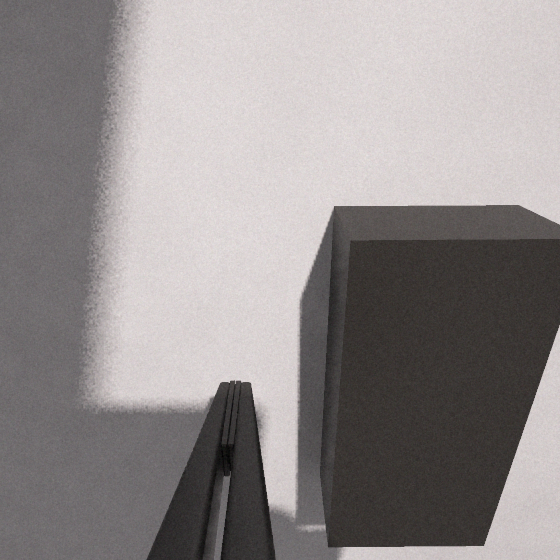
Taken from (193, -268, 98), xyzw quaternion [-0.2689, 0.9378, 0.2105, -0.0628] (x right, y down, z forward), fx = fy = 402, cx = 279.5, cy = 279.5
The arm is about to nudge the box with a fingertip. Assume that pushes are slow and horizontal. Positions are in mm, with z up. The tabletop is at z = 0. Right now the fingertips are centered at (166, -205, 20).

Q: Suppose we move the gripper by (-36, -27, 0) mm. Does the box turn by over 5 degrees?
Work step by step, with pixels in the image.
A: The push goes from (236, 395) to (420, 380).
In the image, it goes mostly right.
The center of mass is at (415, 390). Projected to the push's height, it's at (425, 411).
The push's line passes above the center of mass.
Pushing right, above the center of mass, turns it clockwise.
Answer: Yes
